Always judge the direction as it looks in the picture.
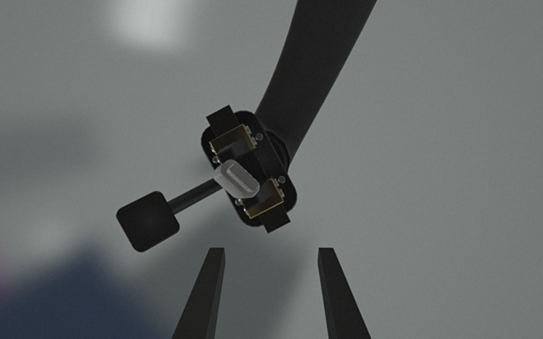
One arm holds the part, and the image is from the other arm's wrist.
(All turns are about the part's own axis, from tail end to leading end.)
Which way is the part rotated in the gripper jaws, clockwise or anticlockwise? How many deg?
Anticlockwise, 19.5 deg
